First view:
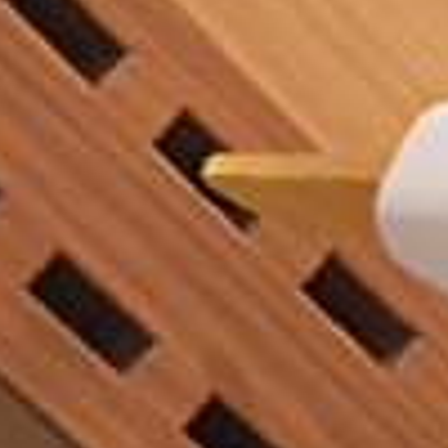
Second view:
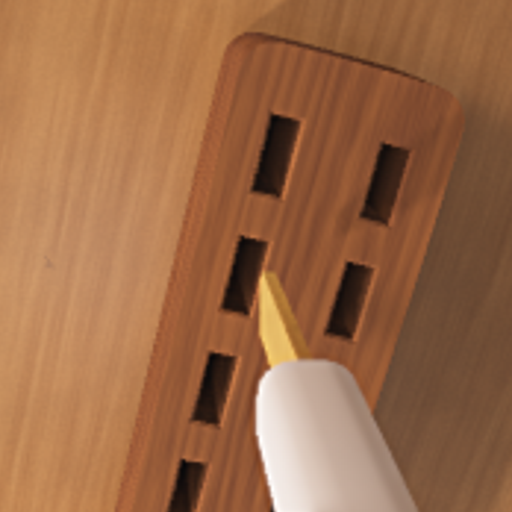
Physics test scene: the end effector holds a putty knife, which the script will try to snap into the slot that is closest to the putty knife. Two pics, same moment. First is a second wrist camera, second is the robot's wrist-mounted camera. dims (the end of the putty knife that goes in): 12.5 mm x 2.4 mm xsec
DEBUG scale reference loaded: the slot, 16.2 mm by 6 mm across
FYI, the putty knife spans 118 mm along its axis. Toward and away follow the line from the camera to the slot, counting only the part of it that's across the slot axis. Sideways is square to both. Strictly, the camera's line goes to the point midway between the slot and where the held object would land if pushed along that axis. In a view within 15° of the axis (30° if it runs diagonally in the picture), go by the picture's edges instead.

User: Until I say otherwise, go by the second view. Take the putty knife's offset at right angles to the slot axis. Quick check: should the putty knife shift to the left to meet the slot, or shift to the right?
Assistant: It should shift to the left.
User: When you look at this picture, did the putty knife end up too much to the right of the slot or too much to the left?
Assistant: right
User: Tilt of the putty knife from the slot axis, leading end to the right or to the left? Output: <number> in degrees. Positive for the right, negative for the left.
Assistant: 0
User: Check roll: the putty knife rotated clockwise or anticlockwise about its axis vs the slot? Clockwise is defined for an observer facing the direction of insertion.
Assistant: Anticlockwise
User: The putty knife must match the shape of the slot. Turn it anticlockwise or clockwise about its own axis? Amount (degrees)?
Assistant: Clockwise, 13°
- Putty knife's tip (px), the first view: (229, 192)
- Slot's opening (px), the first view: (216, 174)
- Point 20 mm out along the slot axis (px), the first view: (276, 175)
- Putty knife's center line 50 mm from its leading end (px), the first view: (424, 202)
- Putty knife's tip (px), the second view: (263, 292)
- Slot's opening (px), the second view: (245, 276)
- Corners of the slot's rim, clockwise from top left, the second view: (240, 236), (269, 242), (249, 316), (221, 310)
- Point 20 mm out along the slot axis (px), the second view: (255, 306)
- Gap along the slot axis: 9.3 mm
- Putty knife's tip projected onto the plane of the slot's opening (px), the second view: (258, 278)
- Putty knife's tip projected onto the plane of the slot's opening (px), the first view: (203, 191)
